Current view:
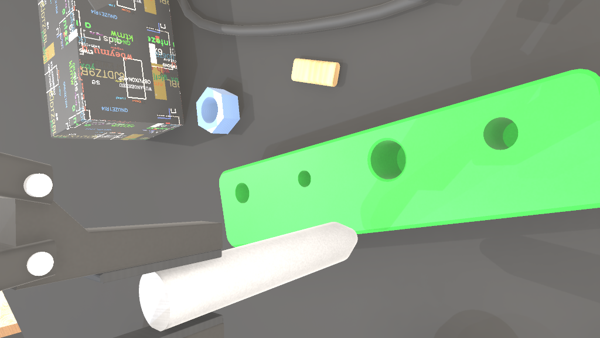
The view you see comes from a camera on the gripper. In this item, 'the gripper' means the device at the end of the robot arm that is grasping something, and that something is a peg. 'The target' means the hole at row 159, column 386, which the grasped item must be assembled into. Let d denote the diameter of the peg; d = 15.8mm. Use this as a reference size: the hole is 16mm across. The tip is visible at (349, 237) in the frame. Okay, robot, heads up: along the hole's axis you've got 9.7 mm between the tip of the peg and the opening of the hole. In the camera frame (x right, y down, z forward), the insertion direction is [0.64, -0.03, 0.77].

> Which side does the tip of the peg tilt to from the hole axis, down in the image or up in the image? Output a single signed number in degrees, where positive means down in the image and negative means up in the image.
-2
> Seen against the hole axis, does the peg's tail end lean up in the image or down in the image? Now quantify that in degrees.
2 degrees down
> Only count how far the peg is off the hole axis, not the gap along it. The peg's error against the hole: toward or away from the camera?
Away
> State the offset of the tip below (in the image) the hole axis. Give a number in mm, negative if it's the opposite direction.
28.6
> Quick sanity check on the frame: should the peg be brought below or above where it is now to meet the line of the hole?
Above
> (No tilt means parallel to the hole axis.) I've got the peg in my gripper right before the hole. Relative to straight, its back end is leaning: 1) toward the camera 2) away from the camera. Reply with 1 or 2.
2
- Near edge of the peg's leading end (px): (357, 236)
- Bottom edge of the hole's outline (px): (390, 179)
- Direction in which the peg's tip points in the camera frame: [0.67, -0.07, 0.74]
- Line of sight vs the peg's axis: 38 degrees
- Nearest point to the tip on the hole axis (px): (374, 160)
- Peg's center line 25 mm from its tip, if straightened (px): (312, 247)
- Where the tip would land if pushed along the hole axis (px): (362, 233)
